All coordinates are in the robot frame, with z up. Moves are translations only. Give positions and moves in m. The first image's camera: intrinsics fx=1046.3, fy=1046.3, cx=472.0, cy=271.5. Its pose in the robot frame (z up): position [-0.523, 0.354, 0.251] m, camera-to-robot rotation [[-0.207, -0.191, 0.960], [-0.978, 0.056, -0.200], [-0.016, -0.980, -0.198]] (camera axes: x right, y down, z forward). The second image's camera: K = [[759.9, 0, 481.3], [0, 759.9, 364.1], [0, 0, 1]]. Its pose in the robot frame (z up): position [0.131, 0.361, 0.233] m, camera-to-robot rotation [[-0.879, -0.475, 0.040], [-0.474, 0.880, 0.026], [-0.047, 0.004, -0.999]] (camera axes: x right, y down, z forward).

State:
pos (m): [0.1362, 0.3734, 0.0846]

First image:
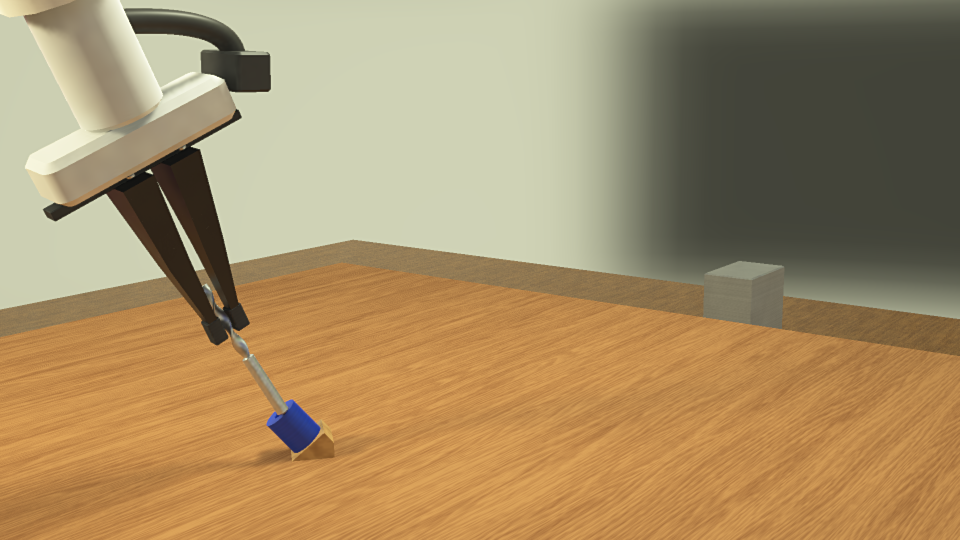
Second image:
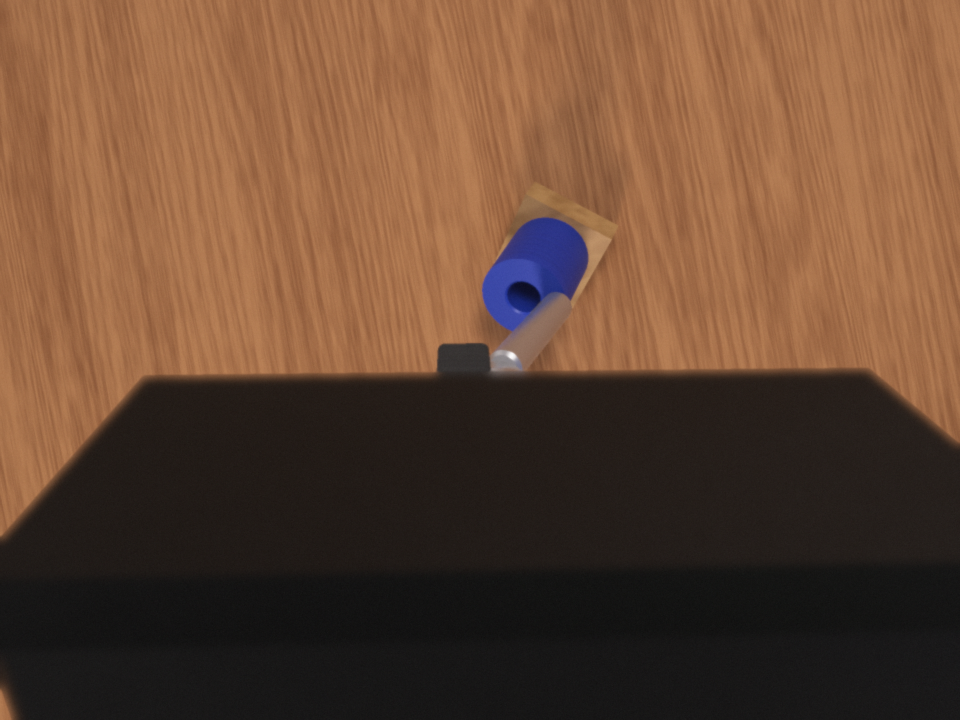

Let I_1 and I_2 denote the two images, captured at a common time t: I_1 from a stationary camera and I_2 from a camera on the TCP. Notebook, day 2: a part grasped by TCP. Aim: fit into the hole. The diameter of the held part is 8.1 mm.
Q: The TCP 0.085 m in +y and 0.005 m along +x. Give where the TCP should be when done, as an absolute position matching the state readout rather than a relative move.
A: [0.1412, 0.4584, 0.0846]
